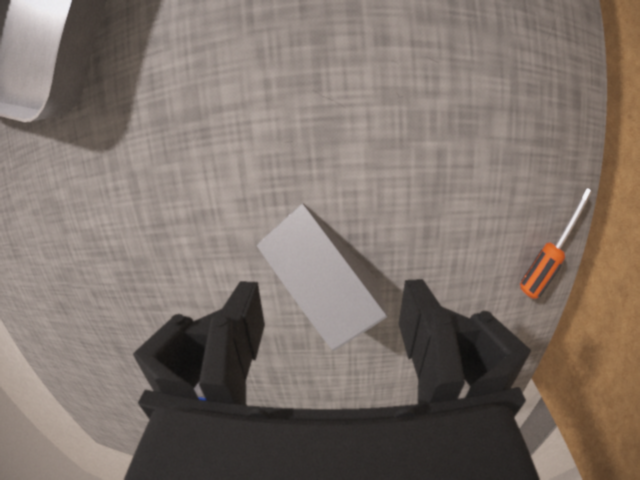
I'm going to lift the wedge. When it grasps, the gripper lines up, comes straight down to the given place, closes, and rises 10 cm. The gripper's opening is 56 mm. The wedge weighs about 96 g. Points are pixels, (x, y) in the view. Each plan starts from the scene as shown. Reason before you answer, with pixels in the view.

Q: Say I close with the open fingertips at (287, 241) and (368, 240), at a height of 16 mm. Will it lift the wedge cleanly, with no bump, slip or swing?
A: Way in: clear.
The fingers overlap it by 10 mm from their tips.
They meet a corner or a slope.
That's too steep for friction to hold.
Answer: No.

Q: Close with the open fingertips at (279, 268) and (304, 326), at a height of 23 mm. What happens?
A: Way in: clear.
The fingers overlap it by 12 mm from their tips.
They meet a corner or a slope.
That's too steep for friction to hold.
Answer: It slips out of the fingers as they lift.
